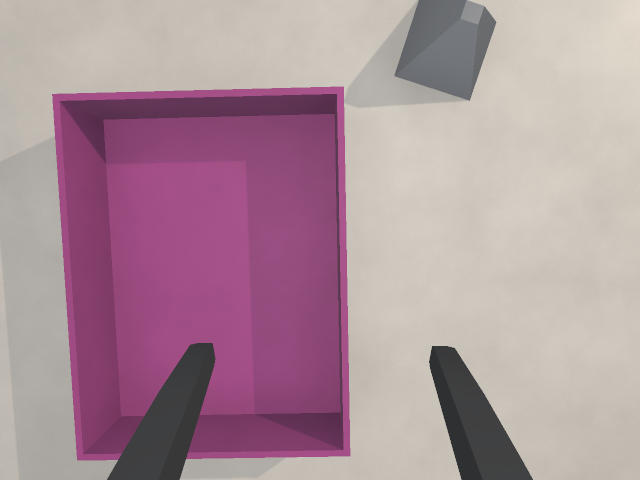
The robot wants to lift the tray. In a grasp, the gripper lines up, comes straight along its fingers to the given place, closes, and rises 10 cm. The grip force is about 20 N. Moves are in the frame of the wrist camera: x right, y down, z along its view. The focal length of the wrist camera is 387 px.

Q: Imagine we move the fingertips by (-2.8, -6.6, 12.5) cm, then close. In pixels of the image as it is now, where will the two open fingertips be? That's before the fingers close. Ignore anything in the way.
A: (223, 189) and (328, 190)

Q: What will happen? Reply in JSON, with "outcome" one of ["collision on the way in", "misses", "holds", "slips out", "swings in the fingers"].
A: {"outcome": "collision on the way in"}
